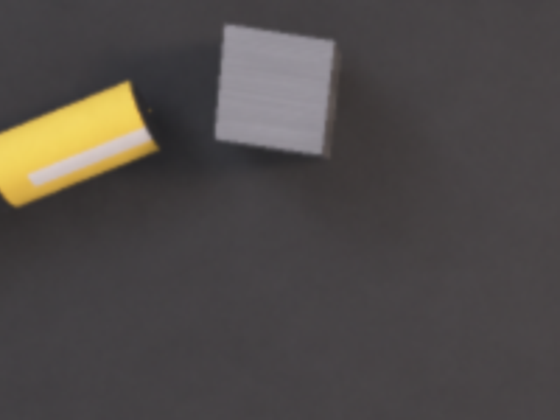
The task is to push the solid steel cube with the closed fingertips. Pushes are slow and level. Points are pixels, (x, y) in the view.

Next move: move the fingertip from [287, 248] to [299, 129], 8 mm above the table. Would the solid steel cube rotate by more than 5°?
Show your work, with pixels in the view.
In the view, it goes mostly up.
The center of mass is at [280, 95].
The push's line passes right of the center of mass.
Pushing up, right of the center of mass, turns it counterclockwise.
Answer: Yes
